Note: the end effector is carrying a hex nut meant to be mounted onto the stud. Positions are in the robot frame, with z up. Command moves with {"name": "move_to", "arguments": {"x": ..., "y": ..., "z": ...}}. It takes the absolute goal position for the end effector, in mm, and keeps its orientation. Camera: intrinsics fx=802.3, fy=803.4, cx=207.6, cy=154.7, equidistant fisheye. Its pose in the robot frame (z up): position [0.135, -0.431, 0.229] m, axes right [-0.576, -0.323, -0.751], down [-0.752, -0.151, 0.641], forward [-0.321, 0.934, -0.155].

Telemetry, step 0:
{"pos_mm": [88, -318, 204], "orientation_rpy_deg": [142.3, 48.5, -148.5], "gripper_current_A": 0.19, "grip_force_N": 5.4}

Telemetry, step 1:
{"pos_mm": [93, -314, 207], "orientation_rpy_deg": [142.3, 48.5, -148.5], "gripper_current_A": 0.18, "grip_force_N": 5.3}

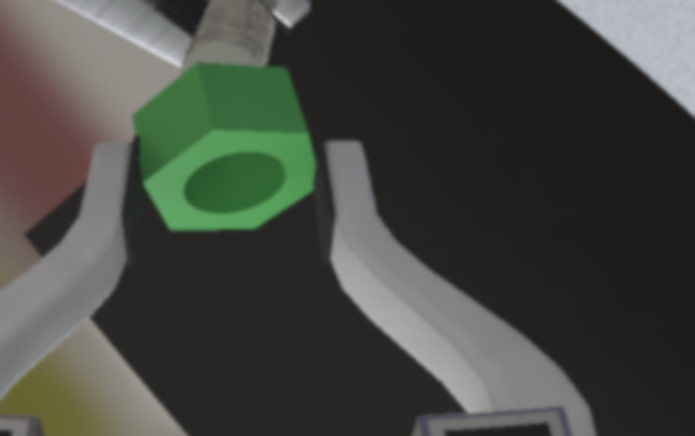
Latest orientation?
[142.3, 48.5, -148.5]

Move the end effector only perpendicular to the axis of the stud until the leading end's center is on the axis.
{"name": "move_to", "arguments": {"x": 94, "y": -313, "z": 209}}

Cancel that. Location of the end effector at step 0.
[88, -318, 204]
